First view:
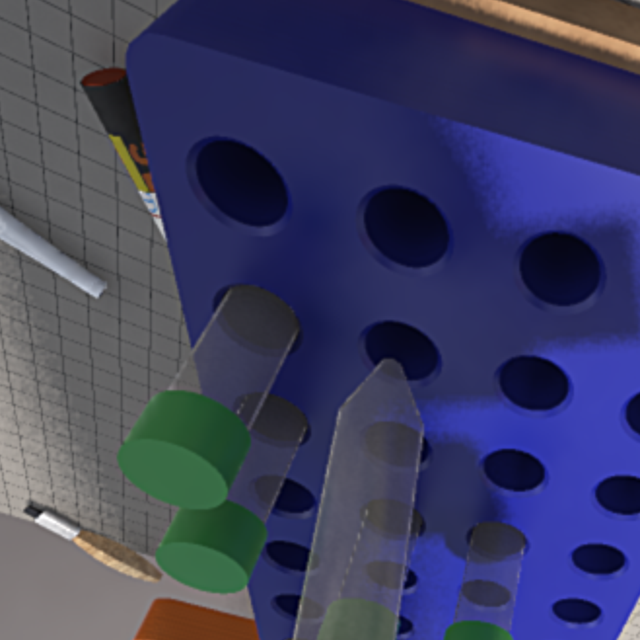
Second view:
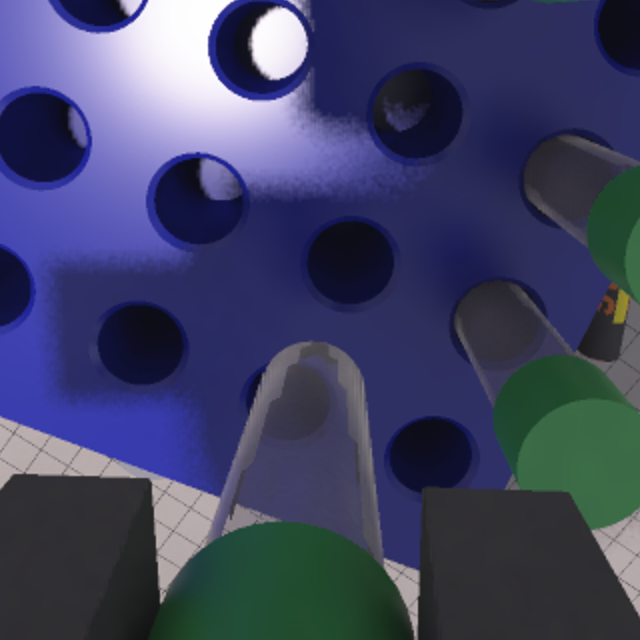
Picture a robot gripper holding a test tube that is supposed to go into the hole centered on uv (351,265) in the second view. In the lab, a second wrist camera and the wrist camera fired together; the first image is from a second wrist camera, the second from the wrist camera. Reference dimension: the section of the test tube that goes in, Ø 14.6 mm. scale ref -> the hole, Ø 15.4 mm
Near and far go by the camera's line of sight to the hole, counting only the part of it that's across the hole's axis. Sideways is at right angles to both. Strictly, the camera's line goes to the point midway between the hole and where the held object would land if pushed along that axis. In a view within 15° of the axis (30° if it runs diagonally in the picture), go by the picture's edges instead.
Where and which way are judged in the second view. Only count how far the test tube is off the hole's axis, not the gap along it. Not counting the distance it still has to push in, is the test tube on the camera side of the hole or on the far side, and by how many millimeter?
On the far side, 10.0 mm.

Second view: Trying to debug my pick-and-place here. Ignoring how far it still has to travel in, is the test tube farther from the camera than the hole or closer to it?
Farther

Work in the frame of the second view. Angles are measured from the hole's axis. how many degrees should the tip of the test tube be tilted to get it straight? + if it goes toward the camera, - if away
+10°

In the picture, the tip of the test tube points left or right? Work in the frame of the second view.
right

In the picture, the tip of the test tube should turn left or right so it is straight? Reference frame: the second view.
left

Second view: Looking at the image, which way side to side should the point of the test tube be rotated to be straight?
Left

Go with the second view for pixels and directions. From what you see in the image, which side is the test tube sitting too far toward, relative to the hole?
The left

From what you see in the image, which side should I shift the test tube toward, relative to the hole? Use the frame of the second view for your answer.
The right

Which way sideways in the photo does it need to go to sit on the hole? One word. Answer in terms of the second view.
right
